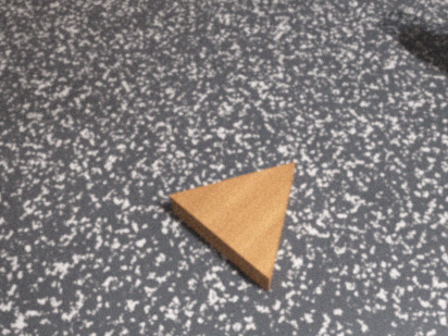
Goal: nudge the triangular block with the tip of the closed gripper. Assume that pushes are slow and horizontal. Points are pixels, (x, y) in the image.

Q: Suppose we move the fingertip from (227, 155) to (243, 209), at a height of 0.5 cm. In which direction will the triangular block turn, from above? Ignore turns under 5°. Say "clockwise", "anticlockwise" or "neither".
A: neither
